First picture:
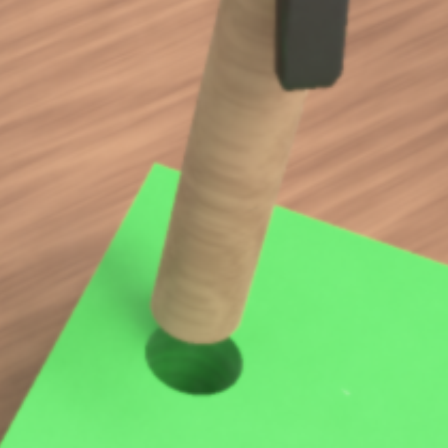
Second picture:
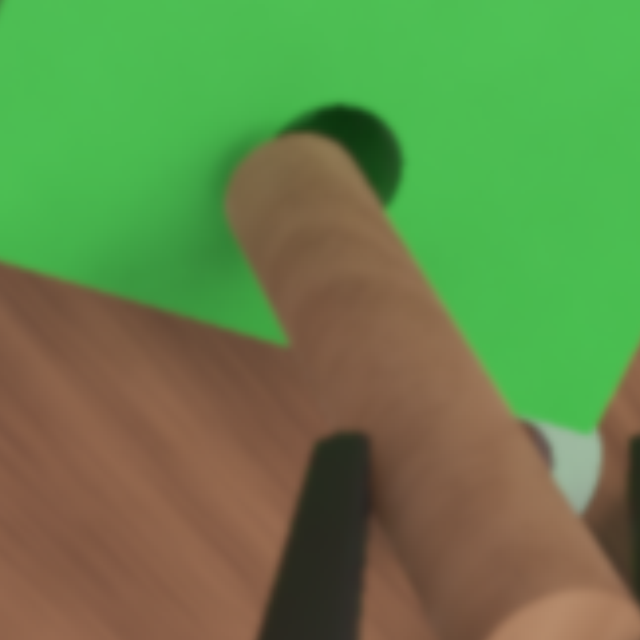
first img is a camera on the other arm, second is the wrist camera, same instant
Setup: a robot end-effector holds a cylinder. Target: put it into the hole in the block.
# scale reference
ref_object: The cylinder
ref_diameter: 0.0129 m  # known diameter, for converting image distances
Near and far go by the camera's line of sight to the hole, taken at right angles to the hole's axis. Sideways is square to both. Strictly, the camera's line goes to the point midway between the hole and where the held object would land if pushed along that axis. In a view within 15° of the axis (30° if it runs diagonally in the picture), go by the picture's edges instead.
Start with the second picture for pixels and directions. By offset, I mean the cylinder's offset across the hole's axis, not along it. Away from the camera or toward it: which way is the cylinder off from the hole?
toward
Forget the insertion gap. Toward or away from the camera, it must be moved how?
Away from the camera
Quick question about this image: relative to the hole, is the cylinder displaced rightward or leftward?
It's displaced leftward.
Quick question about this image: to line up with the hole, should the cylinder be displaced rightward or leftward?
It should be displaced rightward.
